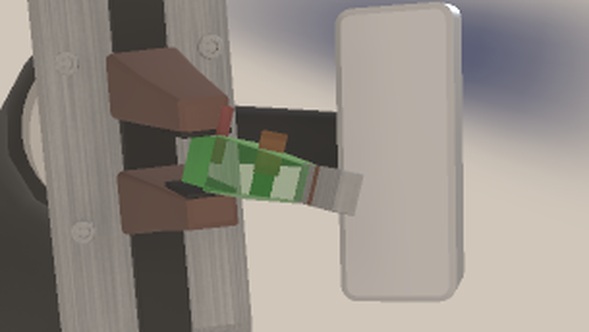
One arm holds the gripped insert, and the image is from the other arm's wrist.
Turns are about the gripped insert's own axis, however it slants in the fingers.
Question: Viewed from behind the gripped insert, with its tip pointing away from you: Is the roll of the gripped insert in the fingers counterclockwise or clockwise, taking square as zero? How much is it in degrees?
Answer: counterclockwise, 18 degrees

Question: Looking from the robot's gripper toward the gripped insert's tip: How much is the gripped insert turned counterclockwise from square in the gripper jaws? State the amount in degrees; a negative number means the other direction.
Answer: +18
